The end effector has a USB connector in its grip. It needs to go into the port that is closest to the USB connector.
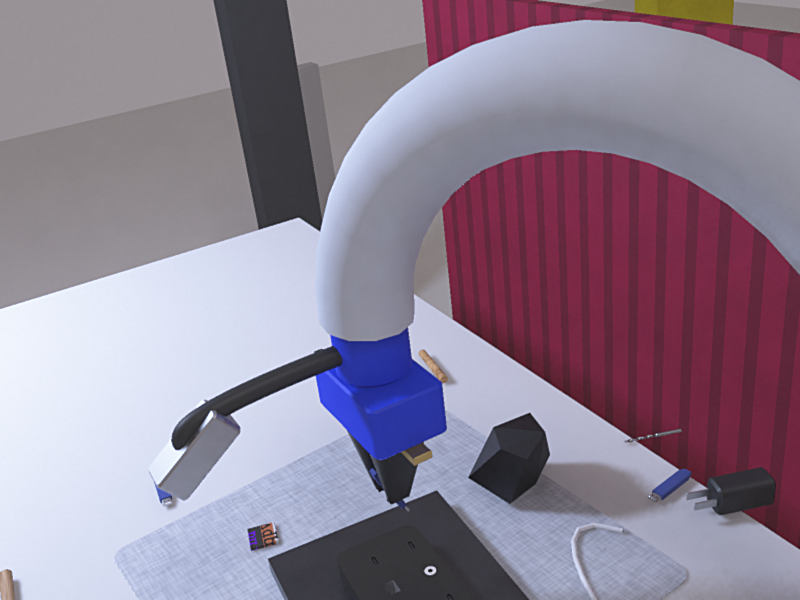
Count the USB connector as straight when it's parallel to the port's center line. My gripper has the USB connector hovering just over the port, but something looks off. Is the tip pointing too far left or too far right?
Too far right.
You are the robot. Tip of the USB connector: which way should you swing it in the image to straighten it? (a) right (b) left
b
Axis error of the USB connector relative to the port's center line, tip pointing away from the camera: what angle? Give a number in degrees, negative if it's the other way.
+10.2
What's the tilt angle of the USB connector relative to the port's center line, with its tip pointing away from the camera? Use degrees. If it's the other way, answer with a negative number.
+10.2
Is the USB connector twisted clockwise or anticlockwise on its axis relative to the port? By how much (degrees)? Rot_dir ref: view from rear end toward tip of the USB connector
Hard to tell from this view: probably between 19.0 degrees clockwise and 12.0 degrees anticlockwise. A closer look or another angle would help.
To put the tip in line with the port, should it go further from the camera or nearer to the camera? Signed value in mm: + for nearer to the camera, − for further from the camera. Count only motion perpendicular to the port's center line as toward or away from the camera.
+1.0
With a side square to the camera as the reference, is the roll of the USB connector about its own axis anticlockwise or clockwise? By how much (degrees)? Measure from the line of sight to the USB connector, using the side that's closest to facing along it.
Unclear from this view: somewhere between 9.0 degrees clockwise and 21.0 degrees anticlockwise. A closer look or another angle would help.
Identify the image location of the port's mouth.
(411, 545)
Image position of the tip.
(406, 508)
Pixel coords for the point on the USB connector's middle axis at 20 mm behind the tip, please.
(392, 493)
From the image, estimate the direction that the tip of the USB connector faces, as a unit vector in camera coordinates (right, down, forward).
[0.48, 0.67, 0.56]
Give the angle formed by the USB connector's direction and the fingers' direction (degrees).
25.7
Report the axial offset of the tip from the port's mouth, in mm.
34.1
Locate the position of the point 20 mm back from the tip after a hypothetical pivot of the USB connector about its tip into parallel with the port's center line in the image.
(403, 487)
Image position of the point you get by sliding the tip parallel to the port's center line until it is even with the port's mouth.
(410, 544)
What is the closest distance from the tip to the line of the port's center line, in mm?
1.0
